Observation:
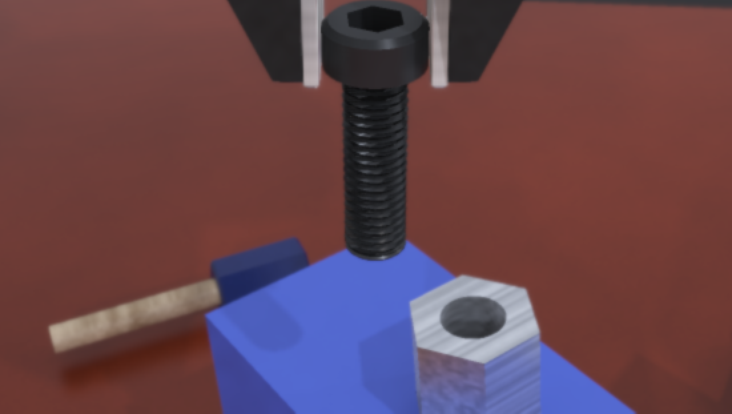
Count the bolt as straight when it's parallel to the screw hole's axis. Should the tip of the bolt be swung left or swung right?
It should be swung right.
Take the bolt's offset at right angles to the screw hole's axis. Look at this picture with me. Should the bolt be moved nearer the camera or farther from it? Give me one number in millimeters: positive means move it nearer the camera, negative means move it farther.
-3.5 mm
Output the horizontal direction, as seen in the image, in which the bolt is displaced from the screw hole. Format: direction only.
left
